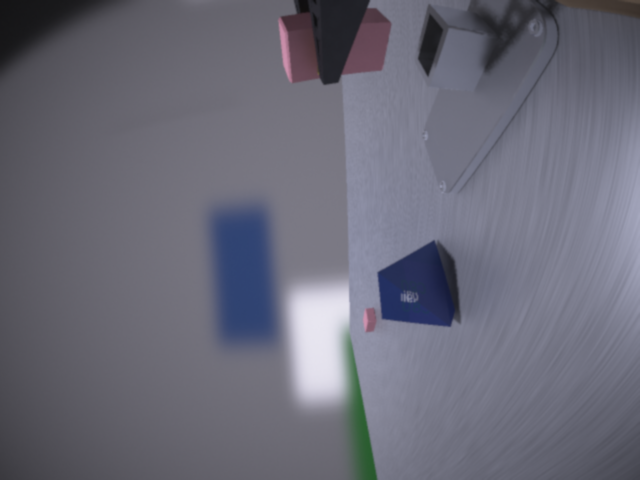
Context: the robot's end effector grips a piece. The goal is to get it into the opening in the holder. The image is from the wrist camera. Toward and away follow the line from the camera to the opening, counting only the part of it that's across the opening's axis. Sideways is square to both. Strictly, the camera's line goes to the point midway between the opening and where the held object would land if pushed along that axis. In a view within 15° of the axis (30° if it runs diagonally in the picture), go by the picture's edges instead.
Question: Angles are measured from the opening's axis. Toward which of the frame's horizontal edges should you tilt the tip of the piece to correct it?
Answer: Toward the bottom edge

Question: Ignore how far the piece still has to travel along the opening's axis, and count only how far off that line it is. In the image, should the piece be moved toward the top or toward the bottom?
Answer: Bottom

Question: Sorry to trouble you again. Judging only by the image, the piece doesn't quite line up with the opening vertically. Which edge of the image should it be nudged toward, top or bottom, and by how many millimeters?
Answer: Bottom, 0.9 mm

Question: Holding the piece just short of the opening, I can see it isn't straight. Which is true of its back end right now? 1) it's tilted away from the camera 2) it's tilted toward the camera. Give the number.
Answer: 2
